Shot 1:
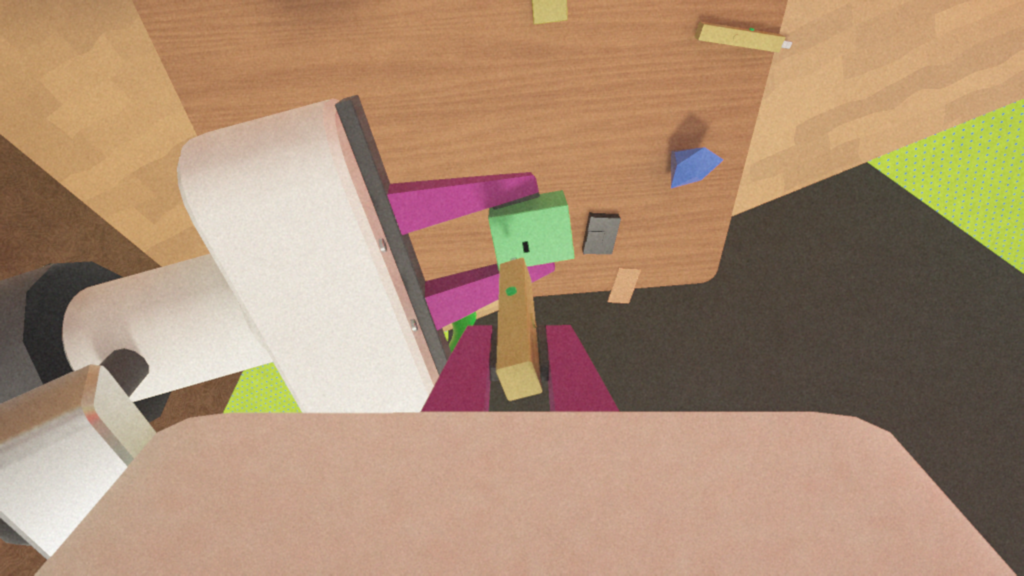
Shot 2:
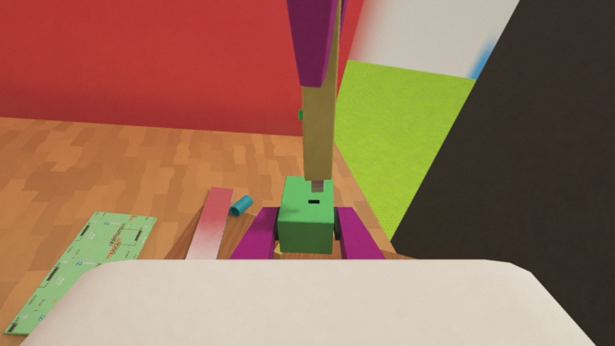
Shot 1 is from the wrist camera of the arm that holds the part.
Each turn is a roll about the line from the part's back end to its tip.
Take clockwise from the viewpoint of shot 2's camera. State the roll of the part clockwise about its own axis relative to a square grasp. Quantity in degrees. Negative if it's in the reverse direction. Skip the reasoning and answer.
-17
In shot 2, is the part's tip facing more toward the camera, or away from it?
away
